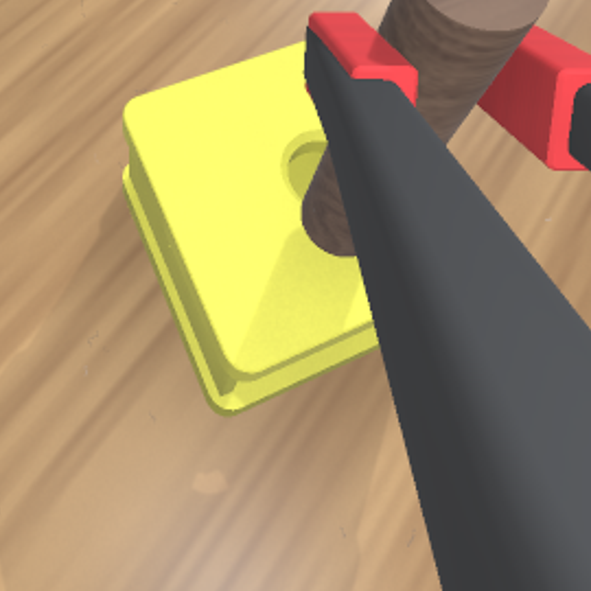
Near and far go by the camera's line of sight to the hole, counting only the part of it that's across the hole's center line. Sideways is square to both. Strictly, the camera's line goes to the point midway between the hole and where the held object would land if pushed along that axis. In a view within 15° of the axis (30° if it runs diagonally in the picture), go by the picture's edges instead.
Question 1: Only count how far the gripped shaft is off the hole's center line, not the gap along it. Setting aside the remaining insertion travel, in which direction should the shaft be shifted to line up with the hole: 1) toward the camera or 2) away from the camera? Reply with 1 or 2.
2

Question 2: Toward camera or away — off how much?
10.7 mm toward the camera.

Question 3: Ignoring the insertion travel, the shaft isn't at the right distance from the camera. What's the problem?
It's too close to the camera.

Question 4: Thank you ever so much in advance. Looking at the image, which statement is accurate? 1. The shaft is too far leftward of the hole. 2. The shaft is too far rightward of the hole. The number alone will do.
2

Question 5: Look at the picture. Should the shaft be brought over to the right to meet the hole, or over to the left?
left

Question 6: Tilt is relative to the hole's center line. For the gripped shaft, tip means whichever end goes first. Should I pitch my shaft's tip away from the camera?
No.

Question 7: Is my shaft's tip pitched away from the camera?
Yes.

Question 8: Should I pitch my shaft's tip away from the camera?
No.
